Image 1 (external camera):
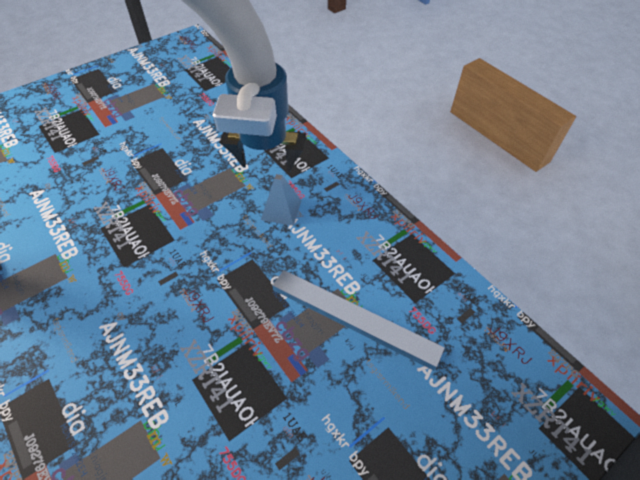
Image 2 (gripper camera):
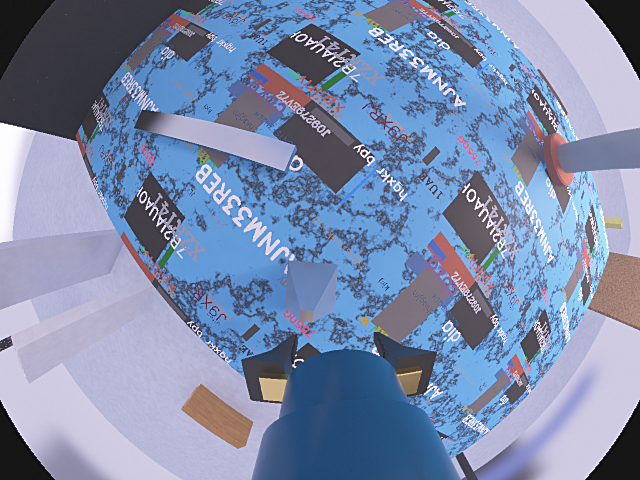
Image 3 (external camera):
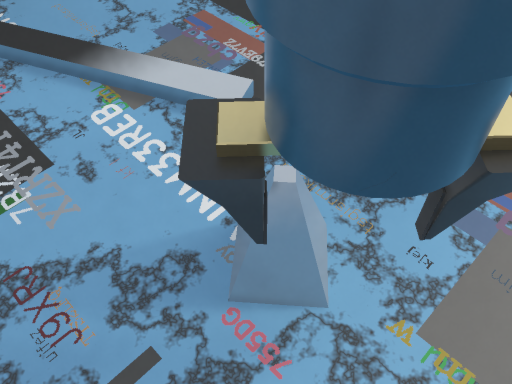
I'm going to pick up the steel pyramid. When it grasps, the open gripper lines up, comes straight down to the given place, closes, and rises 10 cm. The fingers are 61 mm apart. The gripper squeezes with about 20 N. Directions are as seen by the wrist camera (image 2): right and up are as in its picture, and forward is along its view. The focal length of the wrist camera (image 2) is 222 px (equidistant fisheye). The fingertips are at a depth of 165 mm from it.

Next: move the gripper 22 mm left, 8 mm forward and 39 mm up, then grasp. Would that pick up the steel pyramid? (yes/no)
no

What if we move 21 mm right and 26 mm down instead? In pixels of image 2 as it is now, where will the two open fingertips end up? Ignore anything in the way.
(323, 365) and (394, 360)

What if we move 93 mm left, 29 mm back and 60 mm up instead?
(169, 265) and (242, 267)

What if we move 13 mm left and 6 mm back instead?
(280, 340) and (359, 340)

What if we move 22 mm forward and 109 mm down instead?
(303, 414) and (360, 413)

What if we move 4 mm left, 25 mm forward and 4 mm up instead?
(295, 322) and (363, 320)

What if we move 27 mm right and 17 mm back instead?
(333, 347) and (412, 341)

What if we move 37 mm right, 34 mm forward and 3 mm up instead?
(340, 320) and (401, 316)

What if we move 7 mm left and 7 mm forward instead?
(290, 334) and (364, 333)
